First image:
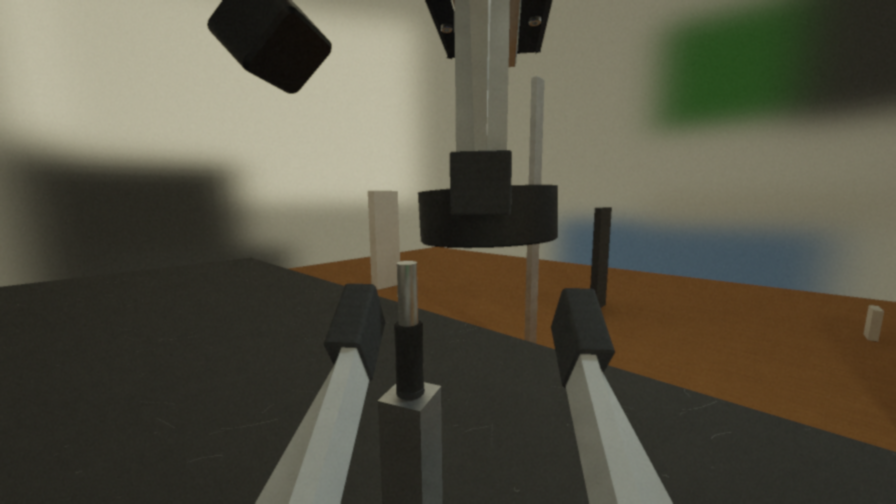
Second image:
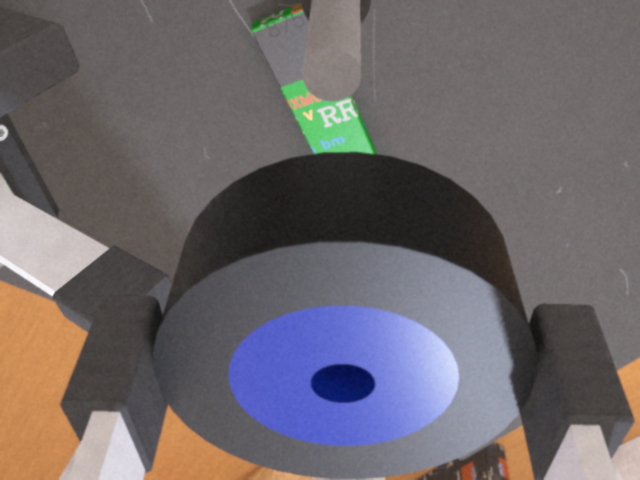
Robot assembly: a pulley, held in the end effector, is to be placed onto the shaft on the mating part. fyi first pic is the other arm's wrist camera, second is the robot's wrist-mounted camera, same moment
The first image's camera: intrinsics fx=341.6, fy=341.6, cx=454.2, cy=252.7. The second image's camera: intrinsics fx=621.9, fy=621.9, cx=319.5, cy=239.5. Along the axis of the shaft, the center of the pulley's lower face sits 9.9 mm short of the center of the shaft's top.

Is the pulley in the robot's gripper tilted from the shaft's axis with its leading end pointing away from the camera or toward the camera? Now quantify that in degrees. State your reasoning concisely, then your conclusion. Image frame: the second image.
If it were straight, the pulley would be seen about 47° from end-on
It's seen about 45° from end-on
Its tail end leans 47 - 45 = 2° toward the camera, so its leading end points away from the camera
Answer: away, 2°
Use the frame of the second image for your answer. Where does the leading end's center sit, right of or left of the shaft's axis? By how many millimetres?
right, 2.9 mm
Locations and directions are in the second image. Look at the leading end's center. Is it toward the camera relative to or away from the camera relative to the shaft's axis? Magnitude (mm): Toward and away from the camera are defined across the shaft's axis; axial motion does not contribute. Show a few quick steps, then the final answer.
The second image: leading end at (343, 285), shaft at (331, 75)
The first image: leading end at (487, 239), shaft at (406, 262)
Let g be the gap along the axis, d the offset away from the second image's camera, and s the offset to the right in the second image
s ≈ 2.9 mm
In the second image it looks 34.4 mm out along the axis: 0.48 g + 0.88 d - 0.03 s = 34.4
In the first image it looks 8.4 mm out along the axis: 0.98 g - 0.05 d + 0.17 s = 8.4
Solving: g = 9.8 mm, d = 33.8 mm
Answer: away, 33.8 mm
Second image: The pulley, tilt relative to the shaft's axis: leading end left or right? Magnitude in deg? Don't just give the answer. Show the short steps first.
Leading end at (343, 285)
20 mm back along its center line: (342, 383)
If it were straight, that would be at (341, 386)
The difference has a component of 1.0 px right
At about 6.84 px/mm, that's 1.0 / 6.84 = 0.1 mm
Its tail end leans asin(0.1 / 20) = 0° that way
Answer: 0°
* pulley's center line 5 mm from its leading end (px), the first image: (487, 227)
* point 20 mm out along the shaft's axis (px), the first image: (405, 215)
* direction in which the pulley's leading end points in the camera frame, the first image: [0.04, 0.99, 0.14]
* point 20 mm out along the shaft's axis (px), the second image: (327, 156)
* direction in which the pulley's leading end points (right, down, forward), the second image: [0.03, -0.65, 0.76]
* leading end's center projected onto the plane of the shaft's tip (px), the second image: (344, 245)
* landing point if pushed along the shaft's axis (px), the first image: (487, 263)
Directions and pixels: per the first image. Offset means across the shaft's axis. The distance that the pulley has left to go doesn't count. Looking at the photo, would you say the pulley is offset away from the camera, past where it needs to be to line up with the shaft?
No
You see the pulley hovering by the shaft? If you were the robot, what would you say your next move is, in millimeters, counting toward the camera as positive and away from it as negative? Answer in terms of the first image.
-3.6 mm
